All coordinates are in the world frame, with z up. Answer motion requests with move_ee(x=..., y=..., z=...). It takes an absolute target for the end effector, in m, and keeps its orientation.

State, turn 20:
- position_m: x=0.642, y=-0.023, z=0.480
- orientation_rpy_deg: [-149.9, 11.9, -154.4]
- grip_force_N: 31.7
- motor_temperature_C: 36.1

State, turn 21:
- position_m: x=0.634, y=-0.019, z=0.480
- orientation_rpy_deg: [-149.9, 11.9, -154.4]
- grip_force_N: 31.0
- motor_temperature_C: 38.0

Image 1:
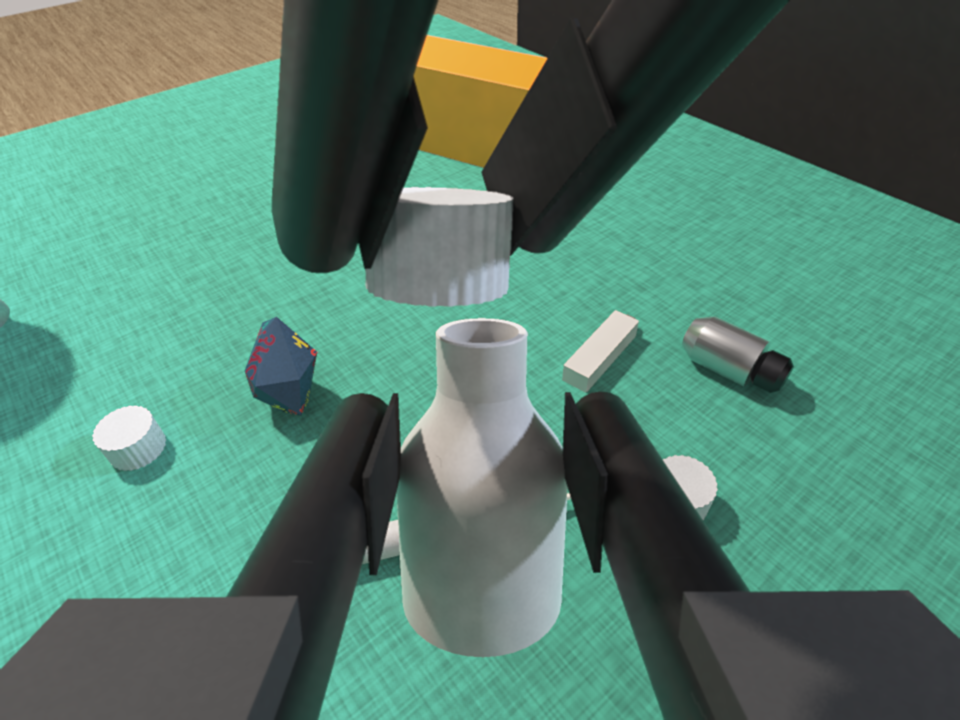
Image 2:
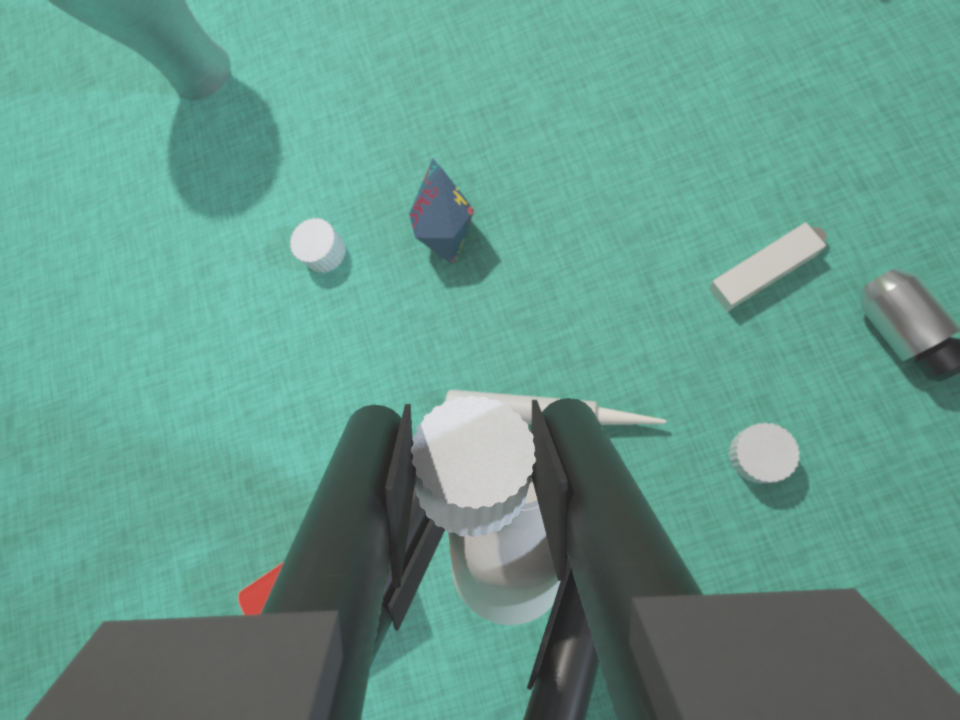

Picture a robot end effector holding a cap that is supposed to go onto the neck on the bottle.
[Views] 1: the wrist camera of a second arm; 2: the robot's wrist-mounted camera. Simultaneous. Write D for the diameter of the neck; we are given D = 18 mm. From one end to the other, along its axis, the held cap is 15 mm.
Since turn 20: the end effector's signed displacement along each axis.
x=-0.008, y=0.004, z=0.000
